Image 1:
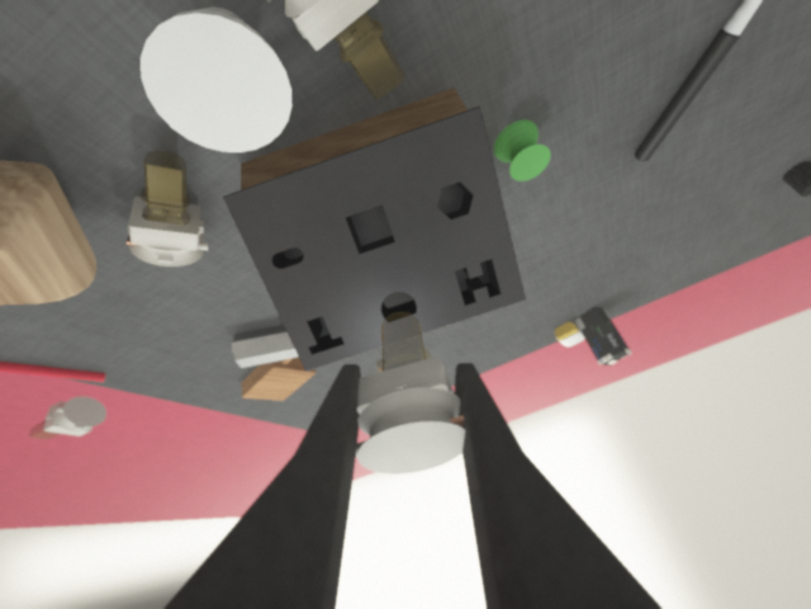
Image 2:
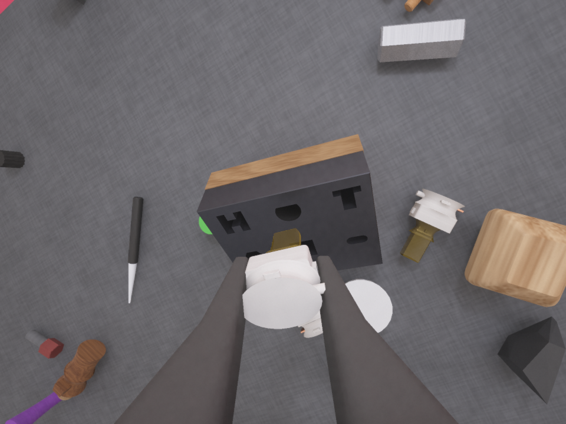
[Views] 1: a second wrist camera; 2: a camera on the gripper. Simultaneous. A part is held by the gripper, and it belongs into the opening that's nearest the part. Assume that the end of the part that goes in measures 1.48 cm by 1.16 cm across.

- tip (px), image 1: (400, 326)
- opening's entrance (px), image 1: (399, 308)
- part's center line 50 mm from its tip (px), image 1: (412, 445)
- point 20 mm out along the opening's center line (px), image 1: (400, 327)
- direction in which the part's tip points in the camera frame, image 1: [-0.08, -0.60, 0.79]
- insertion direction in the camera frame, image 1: [-0.06, -0.32, 0.94]
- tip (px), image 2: (287, 237)
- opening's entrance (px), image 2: (288, 211)
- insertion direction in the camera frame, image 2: [0.04, -0.67, 0.74]
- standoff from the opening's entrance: 20.1 mm
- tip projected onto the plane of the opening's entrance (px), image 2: (288, 212)
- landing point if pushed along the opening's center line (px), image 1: (398, 308)
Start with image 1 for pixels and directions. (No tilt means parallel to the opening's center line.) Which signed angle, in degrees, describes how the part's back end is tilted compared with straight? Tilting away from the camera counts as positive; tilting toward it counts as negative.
+18°
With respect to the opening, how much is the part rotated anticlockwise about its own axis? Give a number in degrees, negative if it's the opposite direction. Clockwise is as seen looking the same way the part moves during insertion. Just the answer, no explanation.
0
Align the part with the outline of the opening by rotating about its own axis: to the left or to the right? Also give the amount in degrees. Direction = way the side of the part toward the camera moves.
0°
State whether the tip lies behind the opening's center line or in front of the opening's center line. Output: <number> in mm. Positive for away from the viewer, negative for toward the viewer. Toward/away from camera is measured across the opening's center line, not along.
-0.2
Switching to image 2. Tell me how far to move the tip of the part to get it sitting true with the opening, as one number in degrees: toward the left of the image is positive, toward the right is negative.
2°
